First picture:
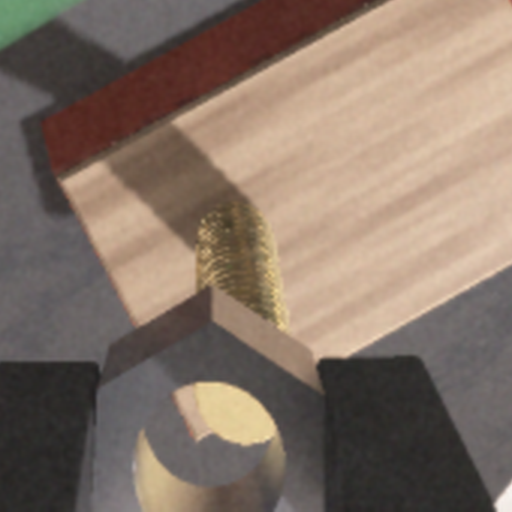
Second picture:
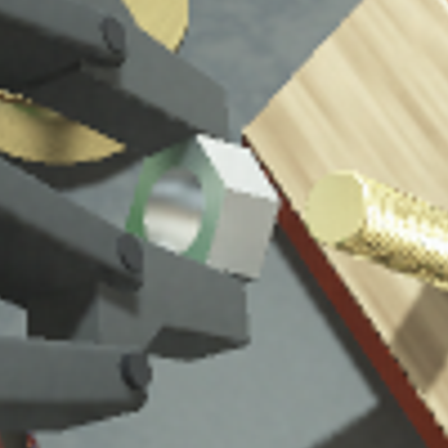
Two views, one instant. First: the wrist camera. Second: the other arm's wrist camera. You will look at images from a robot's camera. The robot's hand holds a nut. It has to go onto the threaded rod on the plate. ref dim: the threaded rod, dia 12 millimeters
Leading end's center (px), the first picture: [209, 410]
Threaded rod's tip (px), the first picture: [246, 392]
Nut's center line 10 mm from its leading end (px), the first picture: [209, 465]
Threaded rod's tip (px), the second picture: [335, 207]
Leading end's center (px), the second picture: [228, 224]
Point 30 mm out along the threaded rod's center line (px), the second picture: [206, 156]
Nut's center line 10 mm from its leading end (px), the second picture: [174, 212]
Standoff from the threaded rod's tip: 16.1 mm
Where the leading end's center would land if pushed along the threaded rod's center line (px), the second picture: [295, 248]
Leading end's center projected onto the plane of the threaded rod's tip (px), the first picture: [208, 320]
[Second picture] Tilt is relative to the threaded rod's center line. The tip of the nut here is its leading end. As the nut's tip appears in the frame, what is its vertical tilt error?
Tip tilted up
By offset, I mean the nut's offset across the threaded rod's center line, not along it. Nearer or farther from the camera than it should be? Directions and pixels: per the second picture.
farther
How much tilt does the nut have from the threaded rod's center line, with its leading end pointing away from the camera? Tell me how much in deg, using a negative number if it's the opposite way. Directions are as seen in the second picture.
-8
